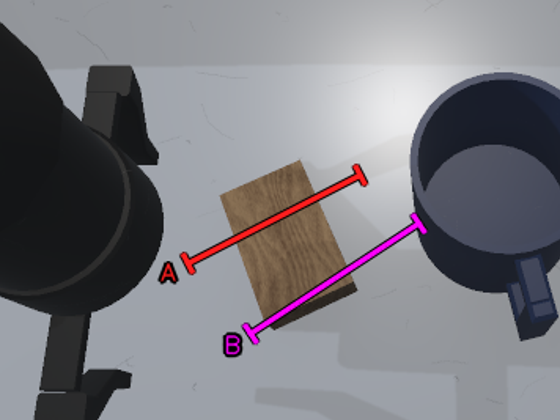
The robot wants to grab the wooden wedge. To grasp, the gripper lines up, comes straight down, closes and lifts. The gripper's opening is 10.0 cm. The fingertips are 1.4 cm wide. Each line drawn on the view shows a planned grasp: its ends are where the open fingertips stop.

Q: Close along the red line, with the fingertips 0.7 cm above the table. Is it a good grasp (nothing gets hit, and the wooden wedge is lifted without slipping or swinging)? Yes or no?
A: Yes
